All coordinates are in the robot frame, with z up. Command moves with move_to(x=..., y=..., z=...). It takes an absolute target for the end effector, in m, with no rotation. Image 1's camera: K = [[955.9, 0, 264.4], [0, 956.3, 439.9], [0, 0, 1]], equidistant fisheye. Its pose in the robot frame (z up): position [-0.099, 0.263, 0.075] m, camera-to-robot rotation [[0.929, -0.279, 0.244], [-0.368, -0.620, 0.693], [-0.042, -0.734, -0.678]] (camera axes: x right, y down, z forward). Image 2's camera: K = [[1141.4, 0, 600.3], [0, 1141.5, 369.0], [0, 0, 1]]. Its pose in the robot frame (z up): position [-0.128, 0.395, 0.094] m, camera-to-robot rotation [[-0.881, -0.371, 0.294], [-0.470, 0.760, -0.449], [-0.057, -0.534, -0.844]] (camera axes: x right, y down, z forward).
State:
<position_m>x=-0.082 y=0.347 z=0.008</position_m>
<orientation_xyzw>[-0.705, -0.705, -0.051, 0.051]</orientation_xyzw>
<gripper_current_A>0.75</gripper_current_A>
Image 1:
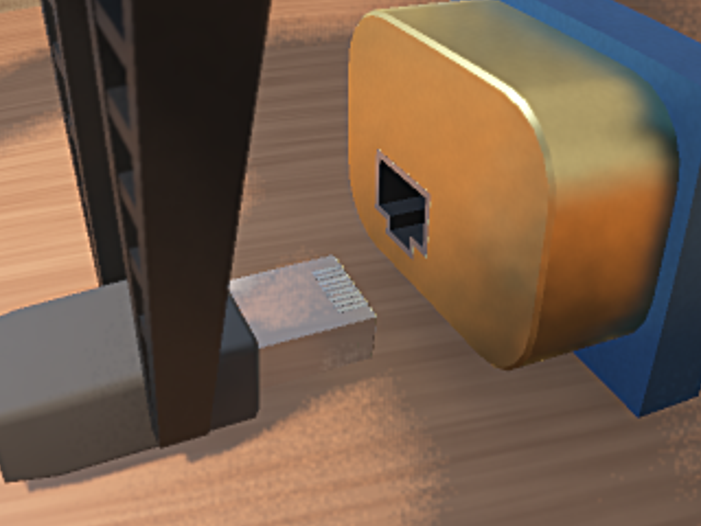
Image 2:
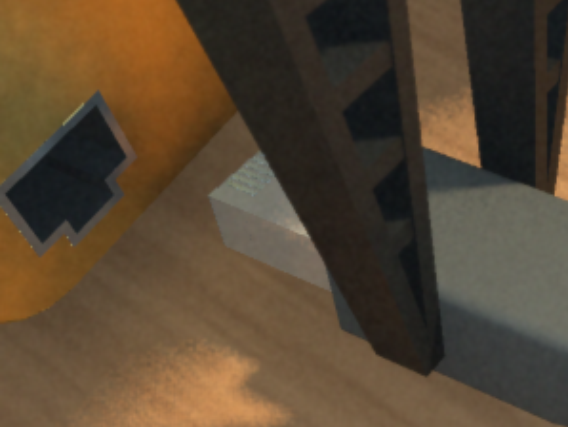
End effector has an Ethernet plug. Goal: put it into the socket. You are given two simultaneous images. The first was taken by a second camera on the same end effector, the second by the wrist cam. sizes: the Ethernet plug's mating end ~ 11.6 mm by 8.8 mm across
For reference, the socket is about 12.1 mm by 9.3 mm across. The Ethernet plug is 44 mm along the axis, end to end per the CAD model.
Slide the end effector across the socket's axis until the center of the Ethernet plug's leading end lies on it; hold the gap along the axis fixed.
move_to(x=-0.082, y=0.357, z=0.014)
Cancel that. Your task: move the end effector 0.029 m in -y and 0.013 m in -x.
move_to(x=-0.095, y=0.318, z=0.008)
